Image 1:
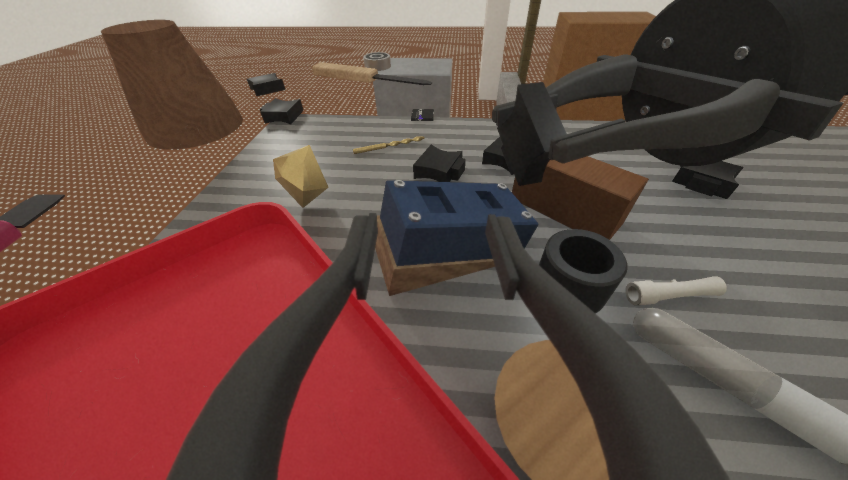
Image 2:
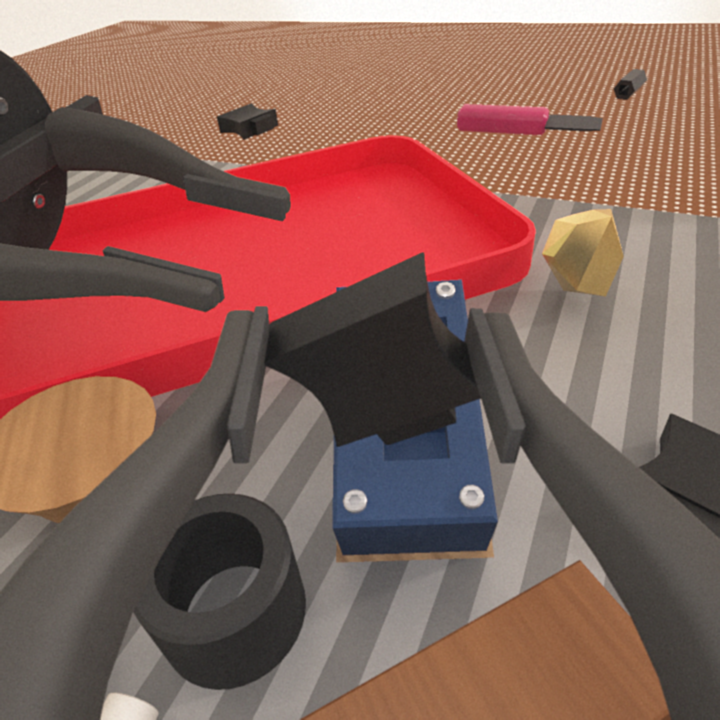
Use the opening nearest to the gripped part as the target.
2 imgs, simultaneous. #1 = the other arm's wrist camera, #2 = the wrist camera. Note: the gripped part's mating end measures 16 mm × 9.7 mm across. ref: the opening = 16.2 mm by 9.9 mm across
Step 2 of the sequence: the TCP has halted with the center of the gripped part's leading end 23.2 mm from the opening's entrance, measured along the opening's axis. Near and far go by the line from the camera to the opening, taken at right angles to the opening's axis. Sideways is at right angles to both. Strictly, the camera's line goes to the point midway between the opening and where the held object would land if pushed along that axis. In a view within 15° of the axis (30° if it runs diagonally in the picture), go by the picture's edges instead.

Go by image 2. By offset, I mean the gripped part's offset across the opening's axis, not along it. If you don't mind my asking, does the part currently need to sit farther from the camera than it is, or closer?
farther
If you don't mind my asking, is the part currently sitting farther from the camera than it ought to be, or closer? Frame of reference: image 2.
closer
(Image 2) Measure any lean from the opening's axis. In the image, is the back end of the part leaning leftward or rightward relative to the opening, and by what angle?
Leftward, 27°
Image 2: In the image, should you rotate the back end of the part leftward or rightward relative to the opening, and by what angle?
Rightward, 27°
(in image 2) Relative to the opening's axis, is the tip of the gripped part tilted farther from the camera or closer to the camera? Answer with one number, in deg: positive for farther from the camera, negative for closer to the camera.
-13
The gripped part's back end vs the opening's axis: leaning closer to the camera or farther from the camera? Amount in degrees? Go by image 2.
13 degrees farther
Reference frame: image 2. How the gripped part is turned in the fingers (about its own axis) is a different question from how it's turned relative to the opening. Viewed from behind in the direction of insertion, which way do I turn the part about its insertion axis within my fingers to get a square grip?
Anticlockwise
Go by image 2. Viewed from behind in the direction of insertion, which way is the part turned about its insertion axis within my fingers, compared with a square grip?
Clockwise
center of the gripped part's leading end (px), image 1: x=514, y=160
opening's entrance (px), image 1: x=489, y=199
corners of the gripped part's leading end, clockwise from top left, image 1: x=501, y=149, x=517, y=146, x=527, y=172, x=510, y=175
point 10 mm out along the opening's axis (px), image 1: x=495, y=183
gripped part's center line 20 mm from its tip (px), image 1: x=531, y=134
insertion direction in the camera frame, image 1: [-0.23, 0.74, 0.64]
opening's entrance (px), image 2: x=415, y=441
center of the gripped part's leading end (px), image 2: x=421, y=417
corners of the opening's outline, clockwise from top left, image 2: x=382, y=424, x=446, y=422, x=450, y=458, x=383, y=461
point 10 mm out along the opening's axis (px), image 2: x=415, y=422
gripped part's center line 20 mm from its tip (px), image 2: x=373, y=353
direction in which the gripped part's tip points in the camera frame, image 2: [0.51, 0.66, 0.56]
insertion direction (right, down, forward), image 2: [0.08, 0.55, 0.83]
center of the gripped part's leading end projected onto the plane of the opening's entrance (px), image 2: x=419, y=462
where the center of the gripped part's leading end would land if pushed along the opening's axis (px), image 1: x=497, y=198
